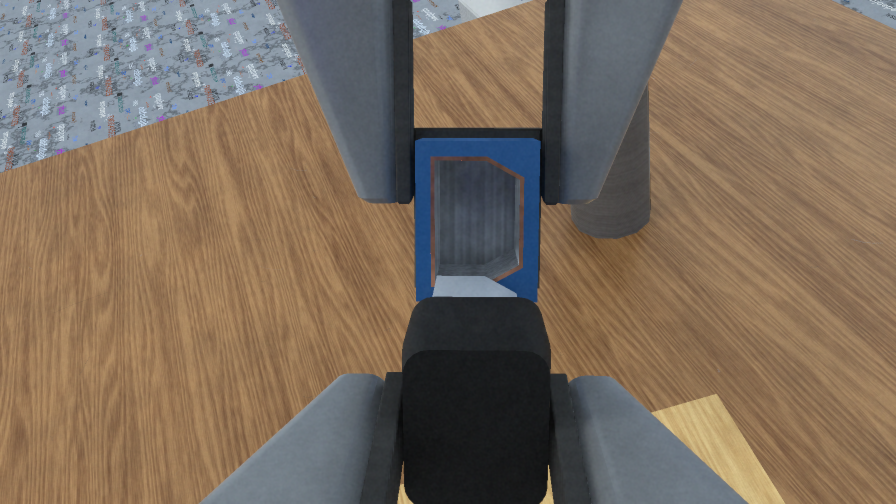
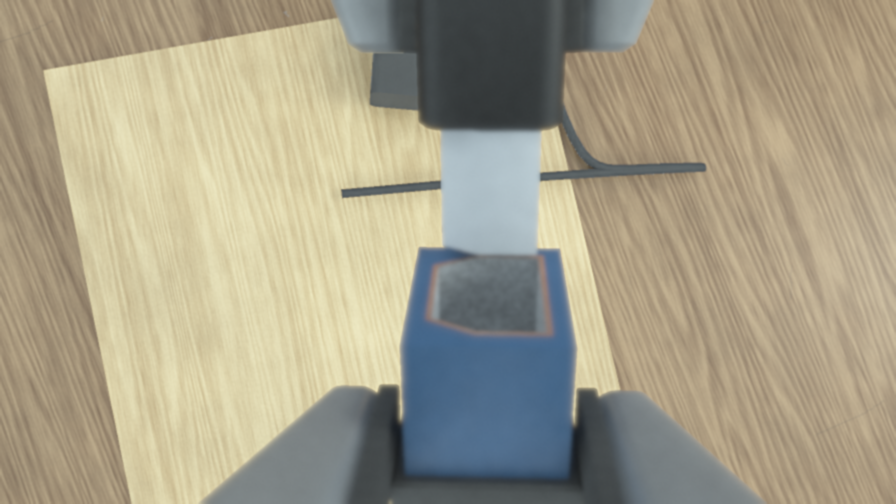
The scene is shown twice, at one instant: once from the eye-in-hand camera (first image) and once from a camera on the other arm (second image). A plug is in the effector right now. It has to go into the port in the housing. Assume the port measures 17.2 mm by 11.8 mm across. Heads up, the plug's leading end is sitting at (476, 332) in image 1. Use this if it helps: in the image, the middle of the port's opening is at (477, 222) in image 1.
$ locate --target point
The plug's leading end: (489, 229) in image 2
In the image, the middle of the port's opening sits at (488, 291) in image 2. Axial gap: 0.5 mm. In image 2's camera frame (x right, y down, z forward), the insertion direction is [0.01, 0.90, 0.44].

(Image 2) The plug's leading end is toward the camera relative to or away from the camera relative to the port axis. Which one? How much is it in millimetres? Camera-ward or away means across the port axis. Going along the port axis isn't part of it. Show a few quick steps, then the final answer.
Tip at (489, 229), port at (488, 291)
Gap along the axis ≈ 0.5 mm
Pushed straight in, it lands at (489, 233)
Its miss has a component of 58.1 px away from the camera
Scale that way ≈ 3.72 px/mm
Offset = 58.1 / 3.72 = 15.6 mm
Answer: away, 15.6 mm

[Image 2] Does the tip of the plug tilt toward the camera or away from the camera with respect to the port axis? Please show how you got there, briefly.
If it were straight, the plug would be seen about 66° from end-on
It's seen about 68° from end-on
Its rear end leans 68 - 66 = 2° away from the camera, so its tip points toward the camera
Answer: toward

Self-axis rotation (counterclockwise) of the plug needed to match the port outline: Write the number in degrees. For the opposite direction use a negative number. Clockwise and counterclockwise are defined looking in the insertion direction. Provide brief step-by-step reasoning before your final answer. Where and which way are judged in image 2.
Across its tip, its midline runs from (445, 229) to (533, 230)
Matched to the port, that would run from (445, 229) to (533, 230)
So it's rolled about 0°
Answer: 0
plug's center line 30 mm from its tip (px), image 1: (475, 416)
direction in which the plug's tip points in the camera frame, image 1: [0.03, -0.21, 0.98]
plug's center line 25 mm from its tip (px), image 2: (491, 26)
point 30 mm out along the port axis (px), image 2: (491, 9)
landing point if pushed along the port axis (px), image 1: (476, 331)

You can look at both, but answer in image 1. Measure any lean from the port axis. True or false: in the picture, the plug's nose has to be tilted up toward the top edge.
False

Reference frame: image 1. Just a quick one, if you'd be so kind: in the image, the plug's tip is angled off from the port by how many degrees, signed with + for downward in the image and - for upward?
-2°
